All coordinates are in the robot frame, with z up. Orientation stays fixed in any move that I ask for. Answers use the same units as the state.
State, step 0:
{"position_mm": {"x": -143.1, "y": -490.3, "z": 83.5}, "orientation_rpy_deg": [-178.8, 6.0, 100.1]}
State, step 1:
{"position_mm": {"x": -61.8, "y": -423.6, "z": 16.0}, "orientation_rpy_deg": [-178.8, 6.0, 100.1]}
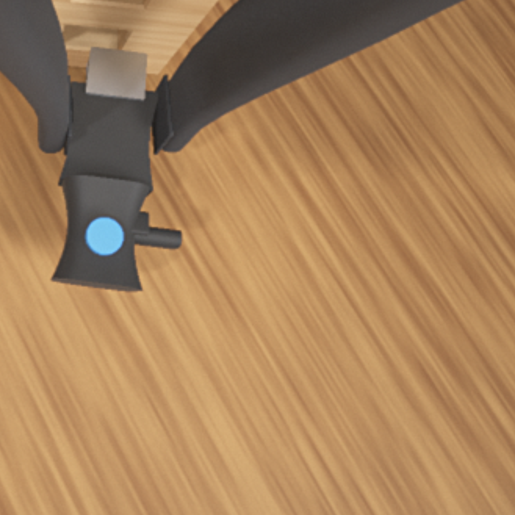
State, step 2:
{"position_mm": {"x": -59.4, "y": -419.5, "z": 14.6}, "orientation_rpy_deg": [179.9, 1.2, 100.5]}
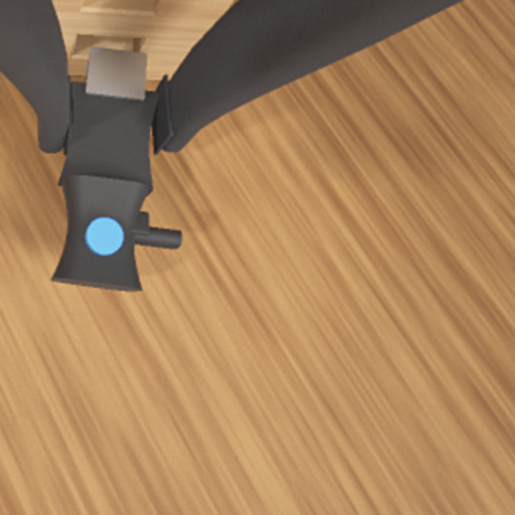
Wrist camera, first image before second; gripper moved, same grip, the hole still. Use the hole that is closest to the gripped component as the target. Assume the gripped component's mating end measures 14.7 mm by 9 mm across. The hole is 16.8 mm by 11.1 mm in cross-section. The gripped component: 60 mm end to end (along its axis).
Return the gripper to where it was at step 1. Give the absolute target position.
{"x": -61.8, "y": -423.6, "z": 16.0}
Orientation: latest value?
[179.9, 1.2, 100.5]
